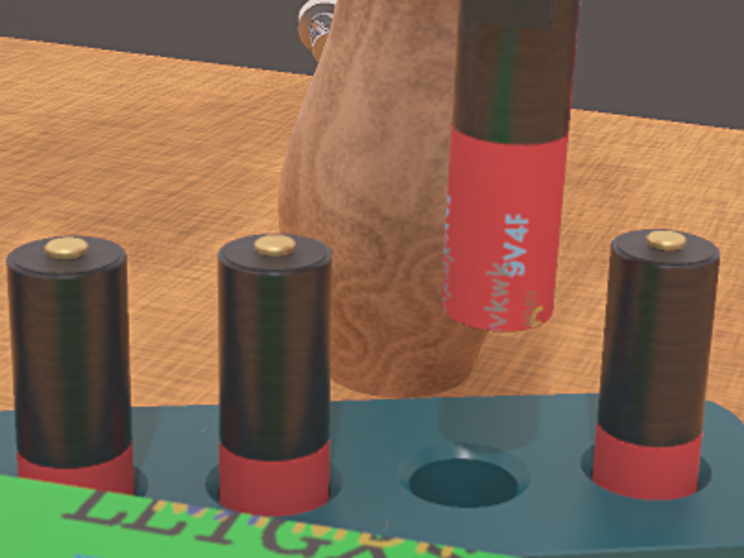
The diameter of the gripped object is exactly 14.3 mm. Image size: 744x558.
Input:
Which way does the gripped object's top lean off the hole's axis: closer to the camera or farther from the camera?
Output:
Closer
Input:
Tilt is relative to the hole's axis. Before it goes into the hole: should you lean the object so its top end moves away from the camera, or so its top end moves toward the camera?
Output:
away
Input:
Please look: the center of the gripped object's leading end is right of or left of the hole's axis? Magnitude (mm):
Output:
Right, 3 mm
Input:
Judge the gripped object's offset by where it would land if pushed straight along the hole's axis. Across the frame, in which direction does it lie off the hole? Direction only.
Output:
right
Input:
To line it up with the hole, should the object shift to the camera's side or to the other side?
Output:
the other side
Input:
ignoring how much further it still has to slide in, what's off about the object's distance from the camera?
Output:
it's too close
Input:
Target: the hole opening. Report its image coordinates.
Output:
(463, 474)
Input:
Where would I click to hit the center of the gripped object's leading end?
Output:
(496, 309)
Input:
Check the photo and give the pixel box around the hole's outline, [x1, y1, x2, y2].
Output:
[408, 448, 518, 501]
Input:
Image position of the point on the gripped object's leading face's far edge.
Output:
(497, 286)
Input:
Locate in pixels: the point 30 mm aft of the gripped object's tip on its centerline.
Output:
(513, 81)
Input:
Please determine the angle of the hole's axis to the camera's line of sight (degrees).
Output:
61.4 degrees
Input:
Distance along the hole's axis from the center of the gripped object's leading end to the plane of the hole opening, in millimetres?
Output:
25 mm
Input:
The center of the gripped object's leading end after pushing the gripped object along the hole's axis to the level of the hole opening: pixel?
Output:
(487, 486)
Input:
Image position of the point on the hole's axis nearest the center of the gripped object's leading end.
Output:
(472, 298)
